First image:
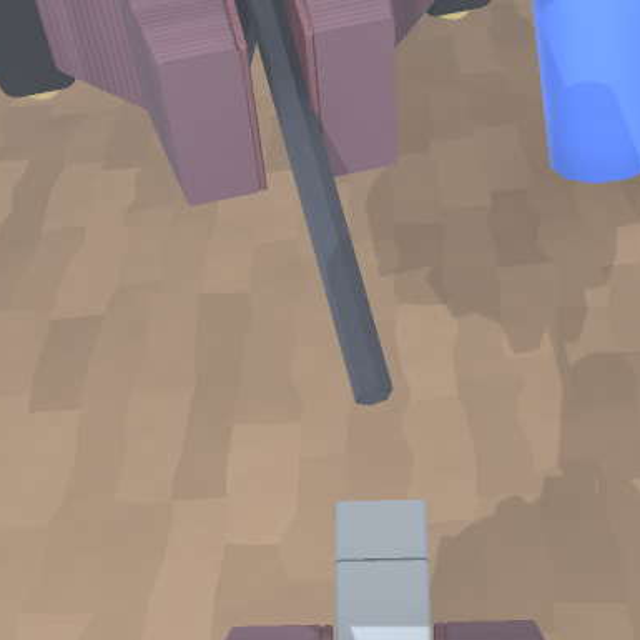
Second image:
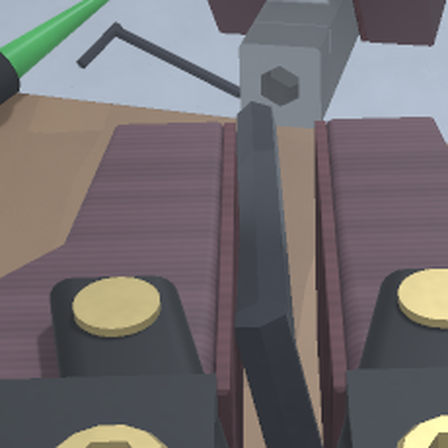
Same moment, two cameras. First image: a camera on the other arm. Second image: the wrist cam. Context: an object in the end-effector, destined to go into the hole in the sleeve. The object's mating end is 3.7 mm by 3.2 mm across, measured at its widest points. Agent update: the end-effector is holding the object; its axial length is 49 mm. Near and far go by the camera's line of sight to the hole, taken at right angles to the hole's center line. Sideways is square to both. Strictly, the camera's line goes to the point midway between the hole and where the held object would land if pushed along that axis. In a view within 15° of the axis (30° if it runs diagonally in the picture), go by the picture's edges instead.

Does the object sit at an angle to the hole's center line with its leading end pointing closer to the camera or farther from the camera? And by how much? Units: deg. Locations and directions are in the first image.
10° farther
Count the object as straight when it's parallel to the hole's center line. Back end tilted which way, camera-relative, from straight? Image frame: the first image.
Toward the camera.
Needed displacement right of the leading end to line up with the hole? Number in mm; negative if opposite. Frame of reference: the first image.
0.3
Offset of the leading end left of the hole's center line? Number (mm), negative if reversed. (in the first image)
0.3
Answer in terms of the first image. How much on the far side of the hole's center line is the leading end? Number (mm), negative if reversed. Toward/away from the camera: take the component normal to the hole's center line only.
-1.9
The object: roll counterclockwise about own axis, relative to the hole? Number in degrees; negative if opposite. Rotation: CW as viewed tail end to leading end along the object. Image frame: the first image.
13
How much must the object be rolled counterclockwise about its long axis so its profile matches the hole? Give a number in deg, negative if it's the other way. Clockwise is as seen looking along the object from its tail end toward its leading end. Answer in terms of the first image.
-13
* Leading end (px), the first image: [375, 398]
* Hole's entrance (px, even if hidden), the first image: [380, 522]
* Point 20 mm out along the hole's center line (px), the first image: [376, 331]
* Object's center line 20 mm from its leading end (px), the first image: [321, 204]
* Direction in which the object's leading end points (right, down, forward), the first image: [0.25, 0.94, -0.21]
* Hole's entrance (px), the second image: [280, 86]
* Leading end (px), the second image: [256, 119]
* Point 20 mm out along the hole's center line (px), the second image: [231, 183]
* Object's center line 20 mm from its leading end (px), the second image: [259, 193]
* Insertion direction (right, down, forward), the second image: [0.20, -0.42, 0.89]
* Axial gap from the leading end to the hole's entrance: 11.5 mm
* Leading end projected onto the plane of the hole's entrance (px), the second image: [282, 68]
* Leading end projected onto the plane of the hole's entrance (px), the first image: [377, 512]
